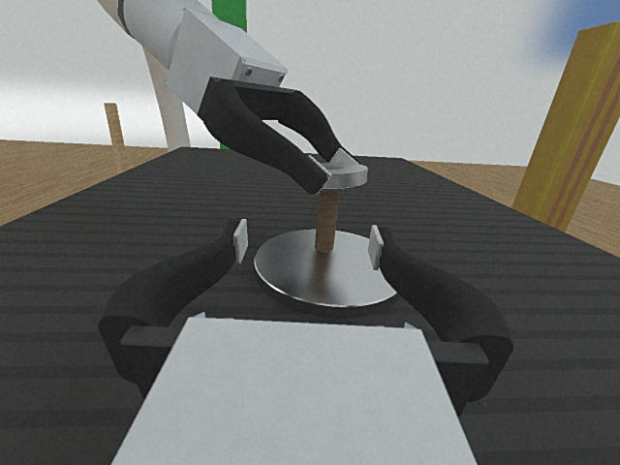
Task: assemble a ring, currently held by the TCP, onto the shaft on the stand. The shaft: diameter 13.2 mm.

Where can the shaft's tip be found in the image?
(329,191)
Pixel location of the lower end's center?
(332,181)
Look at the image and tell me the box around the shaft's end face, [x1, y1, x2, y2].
[322, 189, 336, 193]
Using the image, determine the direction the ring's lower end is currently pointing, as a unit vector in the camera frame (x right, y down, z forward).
[0.03, 0.93, 0.38]
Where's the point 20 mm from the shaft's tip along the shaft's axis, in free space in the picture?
(332,159)
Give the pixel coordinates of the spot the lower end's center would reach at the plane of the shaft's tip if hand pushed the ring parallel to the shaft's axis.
(331,190)
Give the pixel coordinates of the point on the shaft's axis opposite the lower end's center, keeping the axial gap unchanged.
(330,181)
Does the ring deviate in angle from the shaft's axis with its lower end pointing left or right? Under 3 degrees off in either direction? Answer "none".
right
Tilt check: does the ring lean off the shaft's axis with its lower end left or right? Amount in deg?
5.3 degrees right
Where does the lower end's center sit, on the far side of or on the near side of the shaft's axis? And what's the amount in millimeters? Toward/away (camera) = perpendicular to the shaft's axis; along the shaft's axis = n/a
Unclear from this view: somewhere between 5.0 mm to the near side and 5.0 mm to the far side. A closer look or another angle would help.
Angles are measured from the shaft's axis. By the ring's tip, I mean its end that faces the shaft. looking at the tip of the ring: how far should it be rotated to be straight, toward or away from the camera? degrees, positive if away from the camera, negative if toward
+1.9°
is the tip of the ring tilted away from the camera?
no
